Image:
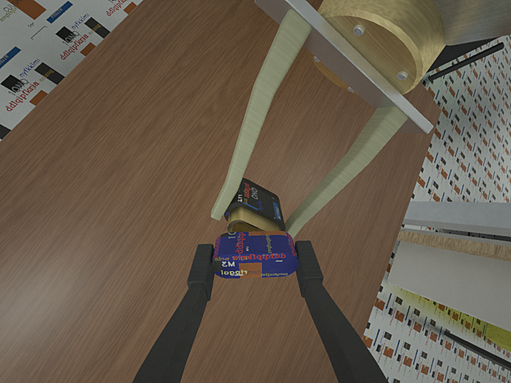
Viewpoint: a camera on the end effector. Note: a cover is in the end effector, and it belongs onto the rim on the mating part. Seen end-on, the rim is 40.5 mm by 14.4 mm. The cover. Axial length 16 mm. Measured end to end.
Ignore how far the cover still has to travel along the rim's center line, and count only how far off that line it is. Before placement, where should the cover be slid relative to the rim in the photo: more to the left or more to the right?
It should be slid more to the right.
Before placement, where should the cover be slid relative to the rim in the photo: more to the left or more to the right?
It should be slid more to the right.
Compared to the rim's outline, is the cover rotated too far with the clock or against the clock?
against
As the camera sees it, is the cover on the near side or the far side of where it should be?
the near side
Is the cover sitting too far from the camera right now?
No
